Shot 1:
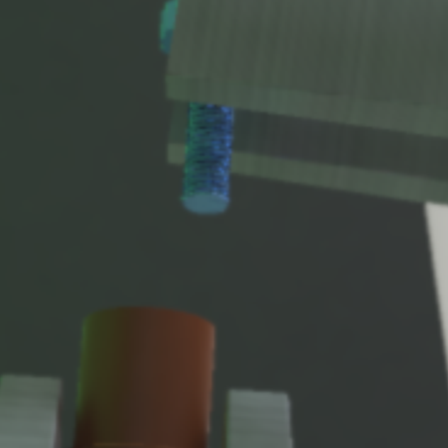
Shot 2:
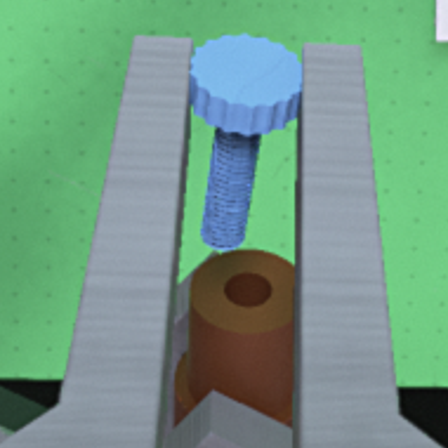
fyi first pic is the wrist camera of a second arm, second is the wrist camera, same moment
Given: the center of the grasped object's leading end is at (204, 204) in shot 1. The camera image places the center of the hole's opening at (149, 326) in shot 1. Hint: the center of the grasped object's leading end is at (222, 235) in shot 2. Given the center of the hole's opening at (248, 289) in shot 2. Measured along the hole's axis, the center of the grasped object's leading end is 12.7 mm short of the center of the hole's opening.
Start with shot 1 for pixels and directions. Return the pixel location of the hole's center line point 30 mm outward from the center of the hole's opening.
(168, 64)
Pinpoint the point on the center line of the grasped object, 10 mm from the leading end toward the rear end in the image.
(210, 119)
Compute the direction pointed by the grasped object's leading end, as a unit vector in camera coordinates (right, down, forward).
[-0.04, 0.92, -0.39]
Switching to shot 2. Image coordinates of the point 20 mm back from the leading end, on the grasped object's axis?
(244, 90)
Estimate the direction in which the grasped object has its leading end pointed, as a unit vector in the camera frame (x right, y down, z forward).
[-0.15, 0.85, 0.50]
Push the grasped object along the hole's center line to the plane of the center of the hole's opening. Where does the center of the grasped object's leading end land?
(219, 320)
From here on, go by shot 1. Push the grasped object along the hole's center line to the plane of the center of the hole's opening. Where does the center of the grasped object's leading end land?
(197, 320)
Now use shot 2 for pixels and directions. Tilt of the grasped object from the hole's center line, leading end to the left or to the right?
Left
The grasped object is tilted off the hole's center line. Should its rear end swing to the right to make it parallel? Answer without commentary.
No
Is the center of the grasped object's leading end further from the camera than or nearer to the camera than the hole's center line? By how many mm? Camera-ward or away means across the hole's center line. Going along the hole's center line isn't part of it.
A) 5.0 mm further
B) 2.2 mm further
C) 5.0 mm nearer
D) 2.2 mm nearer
C
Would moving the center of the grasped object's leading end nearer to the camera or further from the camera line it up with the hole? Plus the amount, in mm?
Further, 5.0 mm
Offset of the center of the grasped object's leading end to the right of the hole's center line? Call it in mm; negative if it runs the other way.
-3.2
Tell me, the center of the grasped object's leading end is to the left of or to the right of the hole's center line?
Left
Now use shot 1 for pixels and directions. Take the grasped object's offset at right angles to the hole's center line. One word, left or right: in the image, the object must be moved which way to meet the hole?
left
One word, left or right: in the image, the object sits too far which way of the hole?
right
